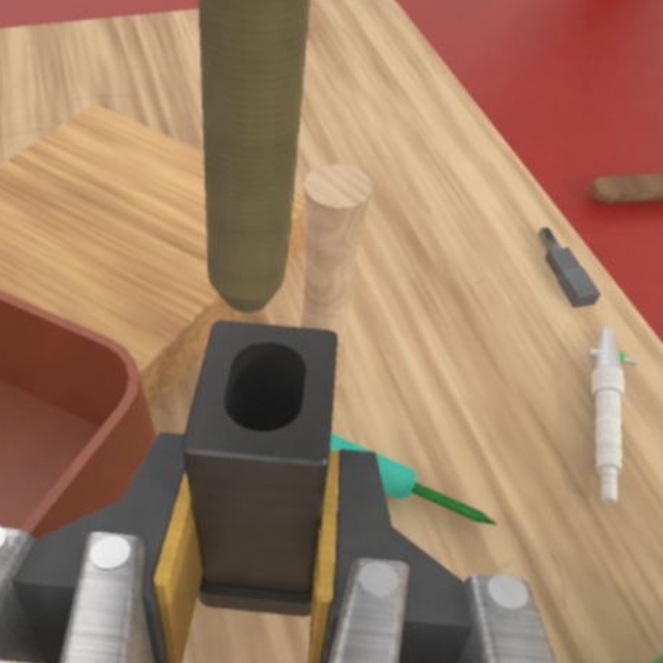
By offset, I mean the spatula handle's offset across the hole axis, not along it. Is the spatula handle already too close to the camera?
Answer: Yes
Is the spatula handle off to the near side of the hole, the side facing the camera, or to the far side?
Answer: near
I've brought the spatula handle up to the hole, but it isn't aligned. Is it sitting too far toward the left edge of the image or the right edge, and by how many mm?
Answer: The left edge, 1.8 mm
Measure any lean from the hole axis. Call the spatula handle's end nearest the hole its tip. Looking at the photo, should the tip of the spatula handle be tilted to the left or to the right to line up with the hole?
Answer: To the right.
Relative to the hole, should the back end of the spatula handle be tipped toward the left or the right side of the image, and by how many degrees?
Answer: Toward the left side, 2 degrees
